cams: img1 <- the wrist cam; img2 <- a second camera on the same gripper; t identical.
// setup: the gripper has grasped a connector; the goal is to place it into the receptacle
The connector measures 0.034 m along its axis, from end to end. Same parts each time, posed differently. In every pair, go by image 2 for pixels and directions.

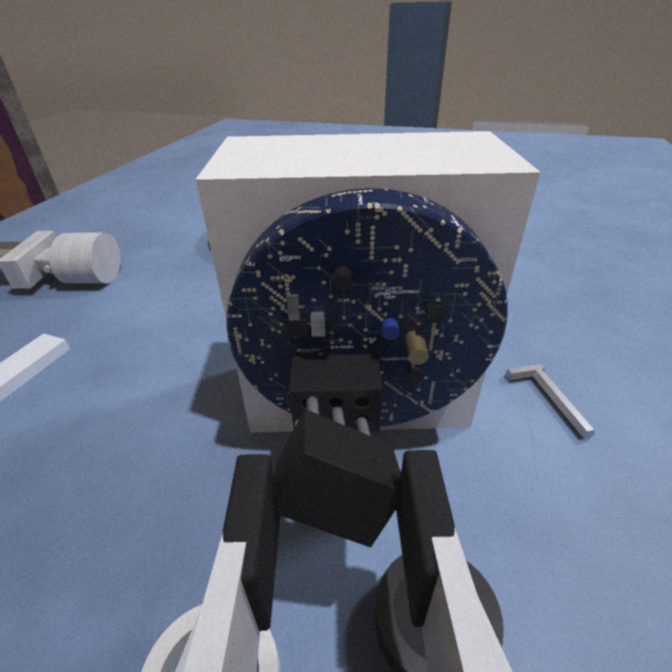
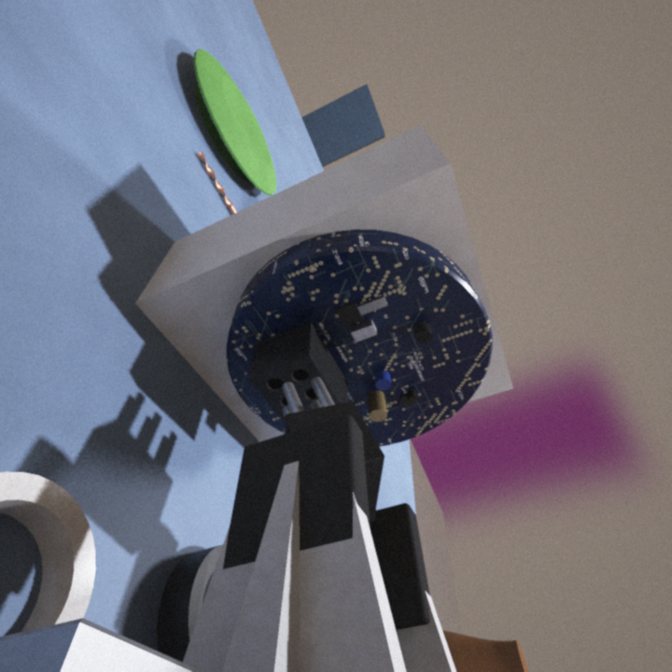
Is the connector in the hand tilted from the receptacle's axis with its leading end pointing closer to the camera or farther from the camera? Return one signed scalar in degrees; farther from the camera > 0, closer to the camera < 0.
+7

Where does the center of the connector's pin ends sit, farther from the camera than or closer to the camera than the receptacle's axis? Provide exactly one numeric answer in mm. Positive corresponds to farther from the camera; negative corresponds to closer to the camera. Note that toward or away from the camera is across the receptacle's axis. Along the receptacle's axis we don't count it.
-2

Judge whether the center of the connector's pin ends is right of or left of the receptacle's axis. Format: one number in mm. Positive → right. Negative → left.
0

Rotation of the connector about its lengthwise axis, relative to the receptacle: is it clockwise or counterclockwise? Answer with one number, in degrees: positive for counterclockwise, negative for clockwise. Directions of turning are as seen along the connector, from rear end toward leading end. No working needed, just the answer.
-29

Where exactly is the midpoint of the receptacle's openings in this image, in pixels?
(300, 398)

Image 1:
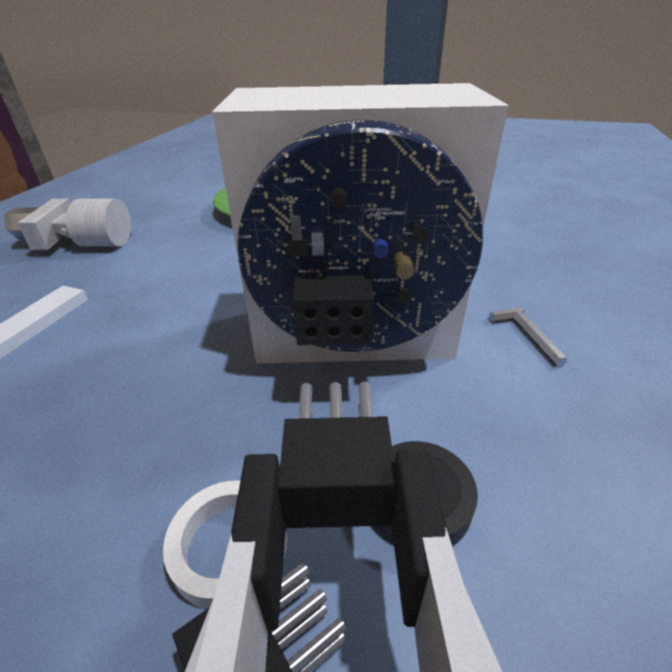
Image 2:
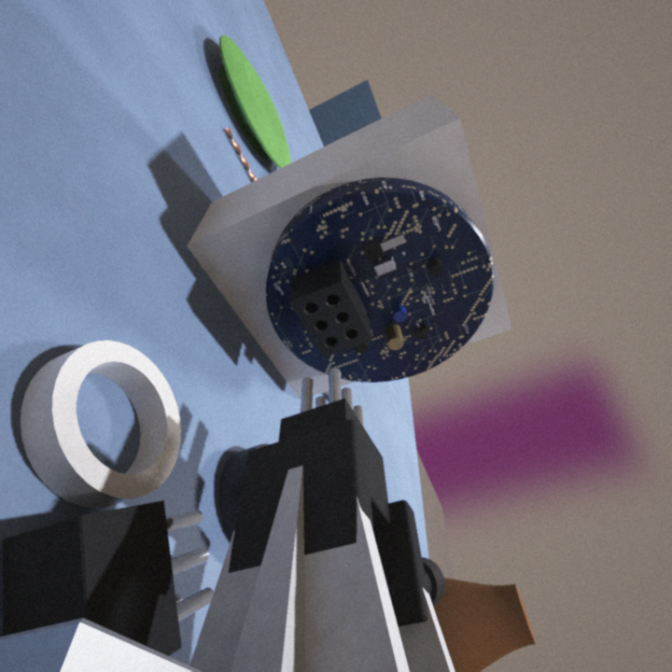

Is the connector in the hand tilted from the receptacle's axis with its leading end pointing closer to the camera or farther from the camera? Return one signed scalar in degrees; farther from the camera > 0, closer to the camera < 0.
0

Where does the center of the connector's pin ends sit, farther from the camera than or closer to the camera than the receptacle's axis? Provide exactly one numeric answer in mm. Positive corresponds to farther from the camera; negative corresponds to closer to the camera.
0

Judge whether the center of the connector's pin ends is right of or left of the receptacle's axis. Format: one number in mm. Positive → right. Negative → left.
0

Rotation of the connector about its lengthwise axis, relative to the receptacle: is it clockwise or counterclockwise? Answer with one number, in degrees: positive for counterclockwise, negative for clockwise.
0

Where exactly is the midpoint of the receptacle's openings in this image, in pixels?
(332, 322)

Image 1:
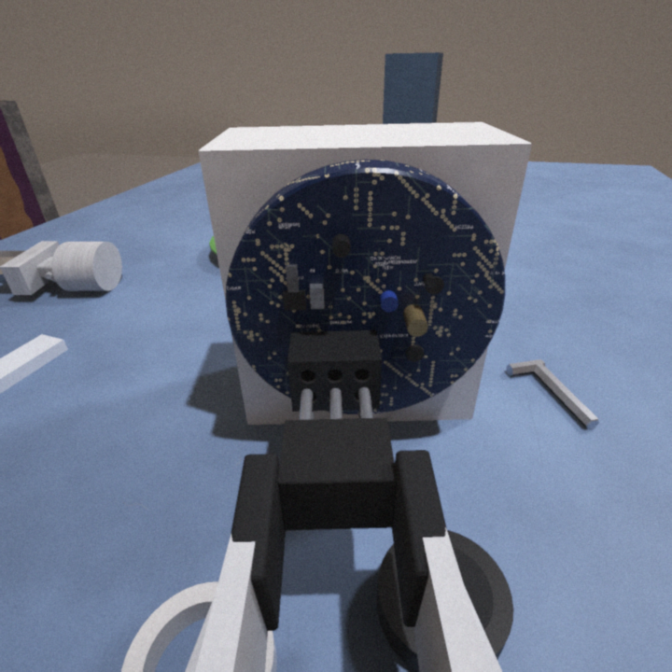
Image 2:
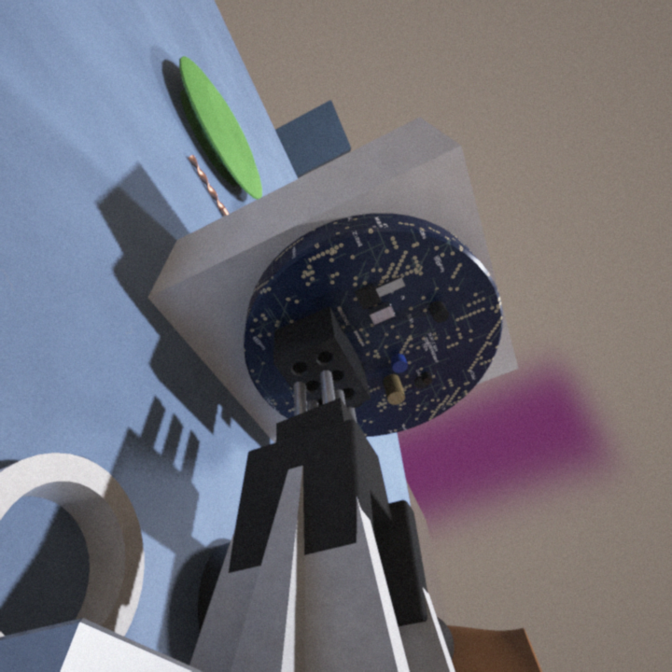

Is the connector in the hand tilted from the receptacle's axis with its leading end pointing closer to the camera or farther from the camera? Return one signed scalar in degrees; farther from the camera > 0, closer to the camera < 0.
0

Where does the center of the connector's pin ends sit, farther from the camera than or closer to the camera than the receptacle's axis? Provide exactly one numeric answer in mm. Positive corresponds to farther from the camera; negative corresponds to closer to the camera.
0

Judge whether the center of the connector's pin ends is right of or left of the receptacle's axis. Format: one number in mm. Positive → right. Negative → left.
0

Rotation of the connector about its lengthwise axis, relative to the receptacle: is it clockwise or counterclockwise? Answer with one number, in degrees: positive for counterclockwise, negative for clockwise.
0

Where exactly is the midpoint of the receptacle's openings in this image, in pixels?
(324, 381)

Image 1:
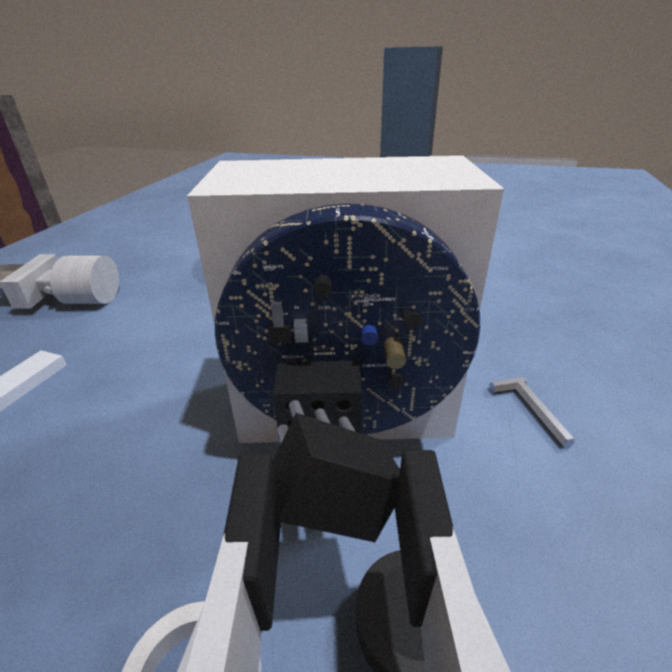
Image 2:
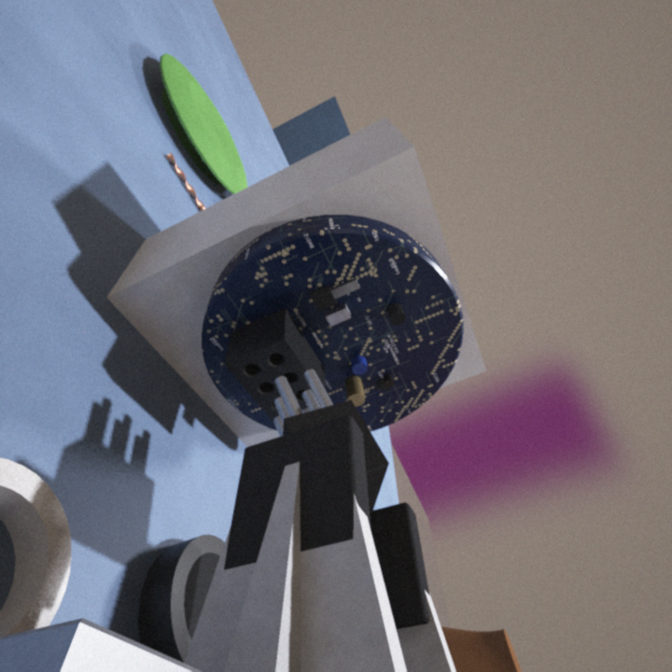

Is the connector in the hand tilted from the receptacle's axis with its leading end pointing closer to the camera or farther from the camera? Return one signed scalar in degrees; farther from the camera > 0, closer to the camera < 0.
-5

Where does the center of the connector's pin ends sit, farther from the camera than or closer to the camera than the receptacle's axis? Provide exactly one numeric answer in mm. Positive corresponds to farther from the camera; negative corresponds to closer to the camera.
-4

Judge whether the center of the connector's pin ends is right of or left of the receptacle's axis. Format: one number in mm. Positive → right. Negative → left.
+4

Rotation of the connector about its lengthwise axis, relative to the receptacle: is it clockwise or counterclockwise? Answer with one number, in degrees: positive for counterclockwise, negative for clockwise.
-30

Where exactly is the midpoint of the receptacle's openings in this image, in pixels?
(278, 383)

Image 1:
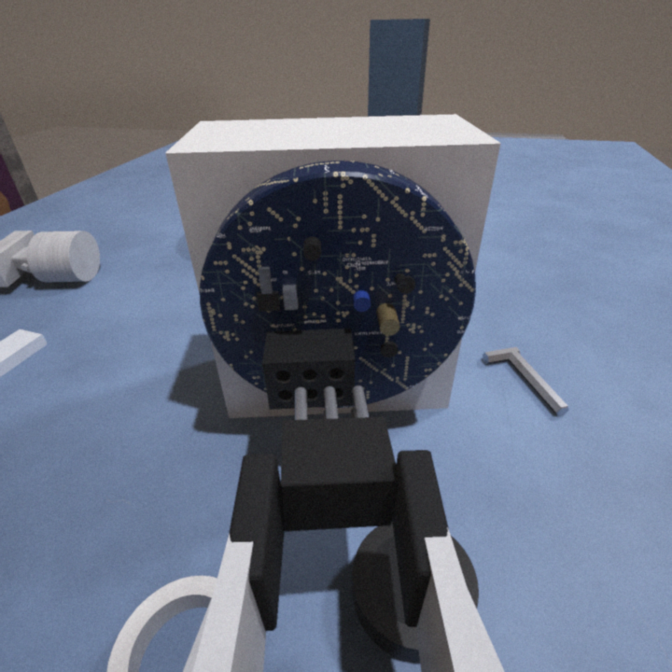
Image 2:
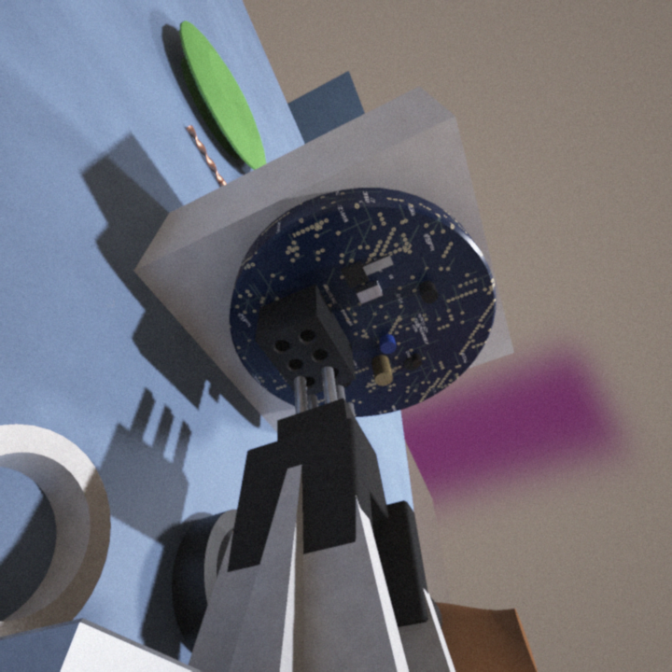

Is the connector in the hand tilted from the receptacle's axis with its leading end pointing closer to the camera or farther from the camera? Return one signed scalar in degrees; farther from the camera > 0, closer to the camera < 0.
-1

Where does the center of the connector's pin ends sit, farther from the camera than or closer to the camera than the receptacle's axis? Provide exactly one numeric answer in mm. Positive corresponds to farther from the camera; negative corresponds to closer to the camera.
+4

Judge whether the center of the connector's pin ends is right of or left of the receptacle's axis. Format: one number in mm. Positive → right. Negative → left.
+5

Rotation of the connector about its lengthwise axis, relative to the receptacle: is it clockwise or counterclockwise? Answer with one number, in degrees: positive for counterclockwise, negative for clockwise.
-3

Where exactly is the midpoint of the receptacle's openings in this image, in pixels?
(307, 360)

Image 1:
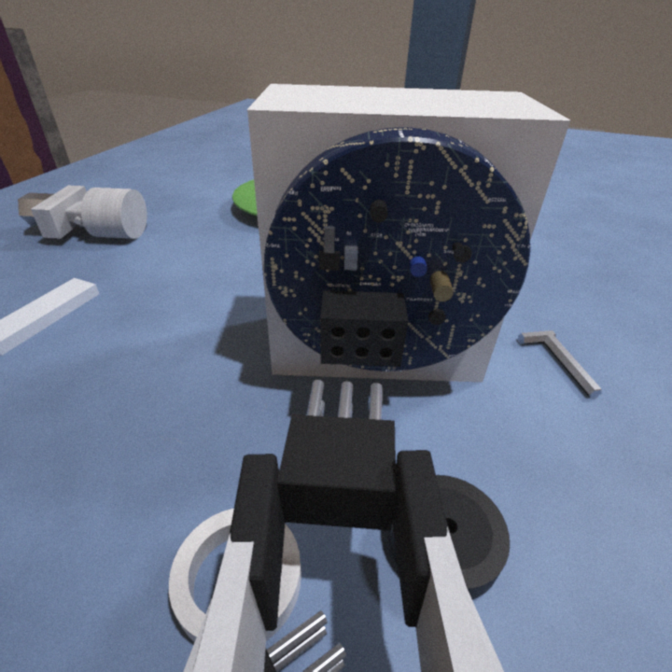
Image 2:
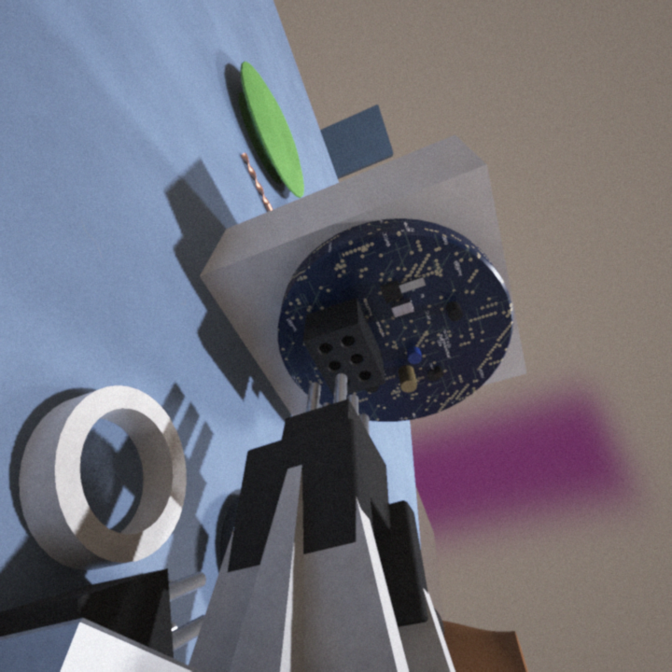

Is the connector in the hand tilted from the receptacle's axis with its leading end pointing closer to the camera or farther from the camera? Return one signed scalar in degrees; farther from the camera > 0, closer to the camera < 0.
+3

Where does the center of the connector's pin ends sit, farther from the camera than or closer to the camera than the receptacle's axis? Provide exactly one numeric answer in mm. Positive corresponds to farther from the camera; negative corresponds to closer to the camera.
-4

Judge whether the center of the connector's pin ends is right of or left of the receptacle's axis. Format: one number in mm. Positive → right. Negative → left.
-2

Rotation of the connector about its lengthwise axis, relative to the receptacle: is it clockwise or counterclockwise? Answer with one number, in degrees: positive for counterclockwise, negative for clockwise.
+2

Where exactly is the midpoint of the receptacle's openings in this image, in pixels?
(345, 363)
